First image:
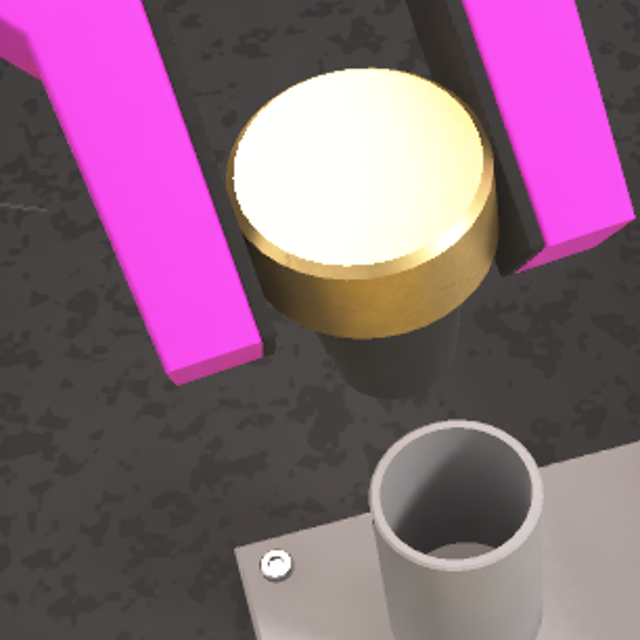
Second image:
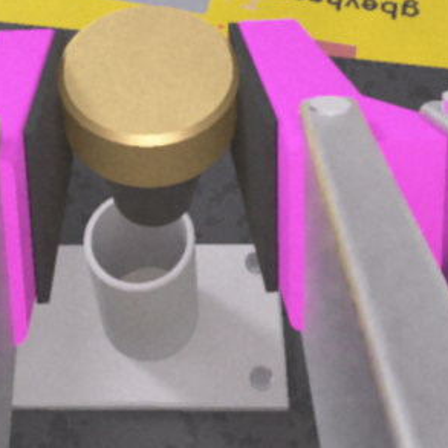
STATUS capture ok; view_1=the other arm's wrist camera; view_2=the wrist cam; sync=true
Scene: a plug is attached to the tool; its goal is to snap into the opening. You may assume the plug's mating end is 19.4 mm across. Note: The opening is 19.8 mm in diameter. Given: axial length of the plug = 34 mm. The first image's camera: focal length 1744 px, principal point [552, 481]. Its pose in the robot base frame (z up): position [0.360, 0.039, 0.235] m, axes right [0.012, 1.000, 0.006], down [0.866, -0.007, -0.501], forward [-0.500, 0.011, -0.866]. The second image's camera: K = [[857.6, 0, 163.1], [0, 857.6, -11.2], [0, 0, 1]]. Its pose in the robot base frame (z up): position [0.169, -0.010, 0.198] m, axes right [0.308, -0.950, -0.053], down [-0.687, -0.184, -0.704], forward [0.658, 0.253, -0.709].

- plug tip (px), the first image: [393, 346]
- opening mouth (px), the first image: [456, 492]
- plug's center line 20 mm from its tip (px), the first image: [374, 244]
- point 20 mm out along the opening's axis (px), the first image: [449, 409]
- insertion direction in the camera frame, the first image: [-0.01, 0.50, 0.87]
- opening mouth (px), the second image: [139, 237]
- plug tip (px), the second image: [153, 190]
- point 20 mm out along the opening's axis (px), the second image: [131, 184]
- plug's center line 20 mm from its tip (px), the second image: [150, 121]
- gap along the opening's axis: 27.3 mm
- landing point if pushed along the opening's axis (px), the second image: [161, 264]
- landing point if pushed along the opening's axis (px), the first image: [408, 464]
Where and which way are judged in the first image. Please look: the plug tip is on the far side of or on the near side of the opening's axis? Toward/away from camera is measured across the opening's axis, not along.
far side
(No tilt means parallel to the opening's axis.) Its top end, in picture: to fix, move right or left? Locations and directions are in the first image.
right
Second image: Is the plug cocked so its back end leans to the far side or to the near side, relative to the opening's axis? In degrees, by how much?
0°
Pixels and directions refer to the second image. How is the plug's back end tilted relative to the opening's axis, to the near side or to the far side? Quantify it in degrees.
0°
